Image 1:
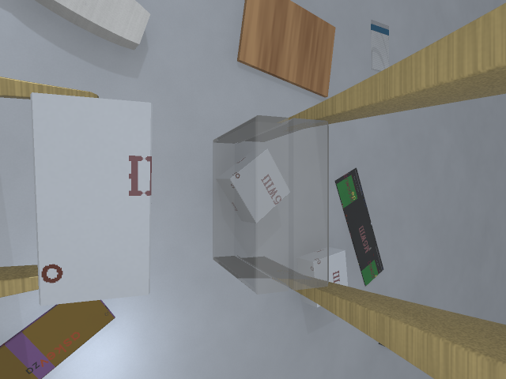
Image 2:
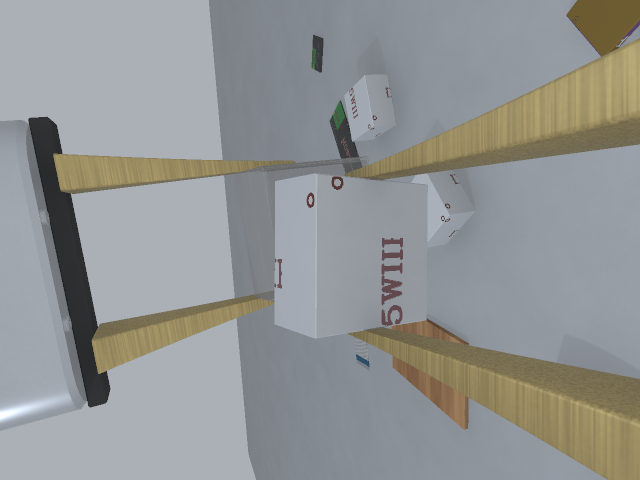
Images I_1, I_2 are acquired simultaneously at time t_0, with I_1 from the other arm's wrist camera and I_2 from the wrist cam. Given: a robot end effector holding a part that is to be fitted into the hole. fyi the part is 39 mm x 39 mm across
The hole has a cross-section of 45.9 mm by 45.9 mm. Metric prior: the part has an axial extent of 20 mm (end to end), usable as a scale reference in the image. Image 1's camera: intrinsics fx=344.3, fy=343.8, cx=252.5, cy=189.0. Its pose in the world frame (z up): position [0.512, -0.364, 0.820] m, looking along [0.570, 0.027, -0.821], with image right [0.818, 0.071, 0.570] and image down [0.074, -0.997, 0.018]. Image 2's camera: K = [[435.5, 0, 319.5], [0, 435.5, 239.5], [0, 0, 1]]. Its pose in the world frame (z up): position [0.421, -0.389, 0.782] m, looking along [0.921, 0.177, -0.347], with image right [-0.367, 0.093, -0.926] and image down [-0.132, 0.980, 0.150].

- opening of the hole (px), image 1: (230, 201)
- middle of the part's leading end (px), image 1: (145, 186)
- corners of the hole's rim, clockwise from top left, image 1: (213, 142), (254, 121), (254, 287), (213, 257)
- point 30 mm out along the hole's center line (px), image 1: (136, 203)
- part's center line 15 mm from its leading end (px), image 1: (79, 186)
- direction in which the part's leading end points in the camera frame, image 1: [0.94, 0.00, 0.35]
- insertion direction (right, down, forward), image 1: [0.94, 0.00, 0.35]
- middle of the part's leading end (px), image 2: (331, 251)
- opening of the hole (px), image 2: (329, 225)
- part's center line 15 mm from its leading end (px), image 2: (364, 253)
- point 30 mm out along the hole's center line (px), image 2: (384, 224)
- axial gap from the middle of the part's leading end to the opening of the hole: 28.5 mm
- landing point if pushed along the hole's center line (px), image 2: (283, 248)
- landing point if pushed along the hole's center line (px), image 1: (251, 187)

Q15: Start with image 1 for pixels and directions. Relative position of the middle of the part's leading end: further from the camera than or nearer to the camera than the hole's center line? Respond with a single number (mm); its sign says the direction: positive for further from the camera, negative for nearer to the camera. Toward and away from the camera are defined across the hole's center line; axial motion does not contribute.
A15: -21.1

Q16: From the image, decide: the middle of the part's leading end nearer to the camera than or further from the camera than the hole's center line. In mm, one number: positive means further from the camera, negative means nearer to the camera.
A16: -21.1

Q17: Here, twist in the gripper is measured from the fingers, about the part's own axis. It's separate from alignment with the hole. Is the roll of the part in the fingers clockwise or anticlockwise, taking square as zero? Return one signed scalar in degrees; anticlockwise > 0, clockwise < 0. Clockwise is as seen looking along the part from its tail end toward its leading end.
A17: 0

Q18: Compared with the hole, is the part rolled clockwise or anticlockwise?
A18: clockwise

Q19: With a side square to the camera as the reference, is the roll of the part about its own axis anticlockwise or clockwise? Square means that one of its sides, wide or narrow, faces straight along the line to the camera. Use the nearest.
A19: clockwise
